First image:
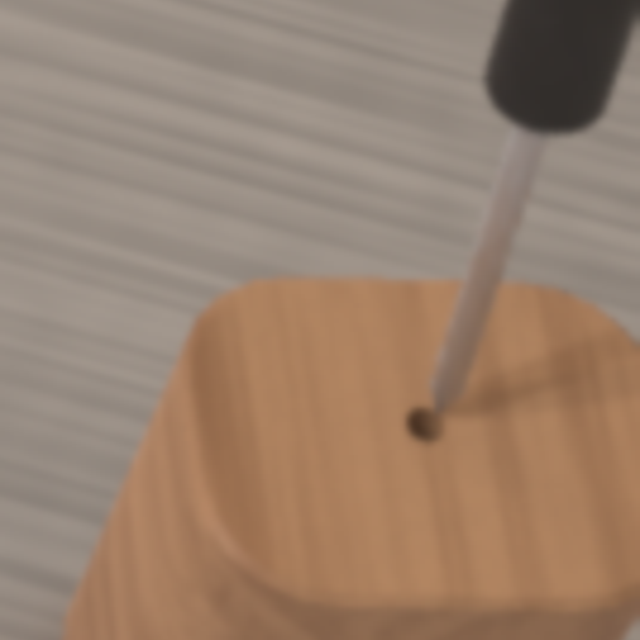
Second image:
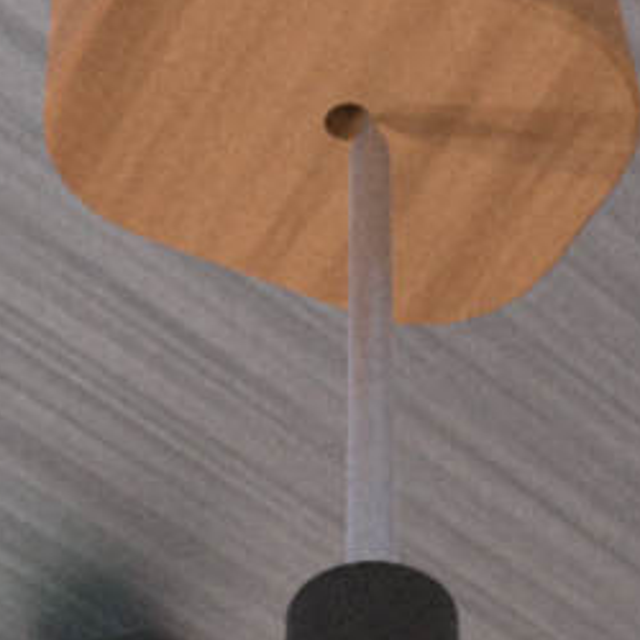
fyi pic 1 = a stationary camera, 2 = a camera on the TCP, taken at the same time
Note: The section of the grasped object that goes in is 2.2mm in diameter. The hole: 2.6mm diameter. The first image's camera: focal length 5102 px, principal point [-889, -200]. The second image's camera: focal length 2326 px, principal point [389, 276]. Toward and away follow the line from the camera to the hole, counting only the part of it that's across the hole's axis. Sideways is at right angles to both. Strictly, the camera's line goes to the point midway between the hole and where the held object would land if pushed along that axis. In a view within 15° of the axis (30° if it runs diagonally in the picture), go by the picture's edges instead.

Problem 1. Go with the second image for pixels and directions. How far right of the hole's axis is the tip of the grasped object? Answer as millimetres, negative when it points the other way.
1.3
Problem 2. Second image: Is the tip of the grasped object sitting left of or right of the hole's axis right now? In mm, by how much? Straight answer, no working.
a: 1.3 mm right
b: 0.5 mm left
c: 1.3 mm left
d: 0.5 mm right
a
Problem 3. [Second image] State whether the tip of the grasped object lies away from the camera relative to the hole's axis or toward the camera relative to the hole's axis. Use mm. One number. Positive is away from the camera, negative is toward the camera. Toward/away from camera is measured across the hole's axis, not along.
-0.2
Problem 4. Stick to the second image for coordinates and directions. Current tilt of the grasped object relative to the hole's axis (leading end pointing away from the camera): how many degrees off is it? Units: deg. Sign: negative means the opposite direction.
4
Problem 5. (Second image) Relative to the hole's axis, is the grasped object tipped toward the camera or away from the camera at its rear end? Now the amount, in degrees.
toward, 4°
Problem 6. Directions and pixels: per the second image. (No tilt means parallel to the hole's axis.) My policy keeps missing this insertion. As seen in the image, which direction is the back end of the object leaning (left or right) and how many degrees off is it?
Left, 3 degrees
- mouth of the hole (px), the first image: [425, 424]
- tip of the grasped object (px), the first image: [438, 412]
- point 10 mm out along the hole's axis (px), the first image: [464, 350]
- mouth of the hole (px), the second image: [347, 121]
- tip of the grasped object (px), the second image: [370, 119]
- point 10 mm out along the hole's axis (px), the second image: [357, 237]
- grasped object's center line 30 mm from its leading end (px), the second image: [371, 484]
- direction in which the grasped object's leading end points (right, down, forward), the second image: [-0.01, -0.61, 0.79]
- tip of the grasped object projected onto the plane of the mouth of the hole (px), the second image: [370, 117]
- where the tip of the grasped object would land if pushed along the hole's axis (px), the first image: [437, 414]
